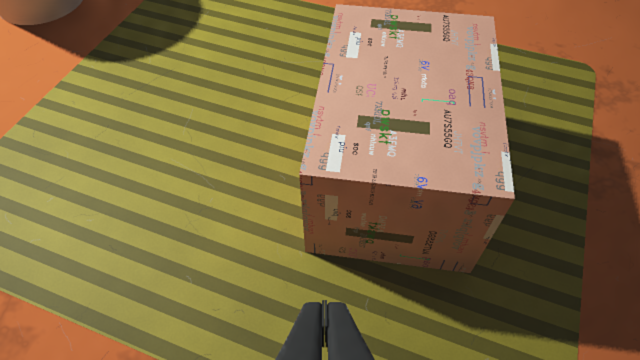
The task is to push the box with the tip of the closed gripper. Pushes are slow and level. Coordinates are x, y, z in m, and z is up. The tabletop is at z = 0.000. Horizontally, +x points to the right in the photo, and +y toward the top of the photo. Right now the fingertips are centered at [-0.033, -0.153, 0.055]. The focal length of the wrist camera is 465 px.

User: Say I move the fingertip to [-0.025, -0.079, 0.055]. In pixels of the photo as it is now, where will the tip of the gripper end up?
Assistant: [343, 138]

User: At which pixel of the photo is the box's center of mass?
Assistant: [400, 133]

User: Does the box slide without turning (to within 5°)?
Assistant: No.
